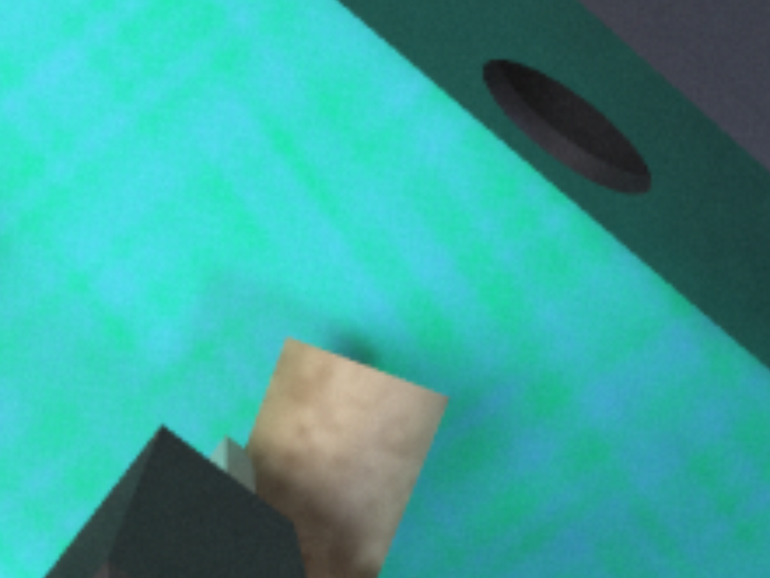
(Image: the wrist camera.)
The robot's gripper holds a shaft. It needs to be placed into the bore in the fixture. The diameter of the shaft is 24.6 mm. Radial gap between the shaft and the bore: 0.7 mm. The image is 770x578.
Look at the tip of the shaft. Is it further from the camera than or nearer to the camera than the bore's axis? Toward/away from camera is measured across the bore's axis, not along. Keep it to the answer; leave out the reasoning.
Further
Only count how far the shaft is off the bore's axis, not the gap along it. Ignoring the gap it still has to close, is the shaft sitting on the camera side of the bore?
No
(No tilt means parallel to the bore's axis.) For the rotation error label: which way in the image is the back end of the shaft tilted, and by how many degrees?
Right, 18°
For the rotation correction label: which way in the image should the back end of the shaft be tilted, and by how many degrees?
Left, 18°
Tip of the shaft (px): [367, 366]
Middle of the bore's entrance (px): [564, 129]
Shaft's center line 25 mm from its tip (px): [304, 528]
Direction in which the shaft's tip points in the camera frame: [0.35, -0.93, -0.12]
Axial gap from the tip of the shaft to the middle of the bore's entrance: 39 mm
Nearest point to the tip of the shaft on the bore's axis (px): [371, 370]
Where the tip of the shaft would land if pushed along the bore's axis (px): [546, 143]
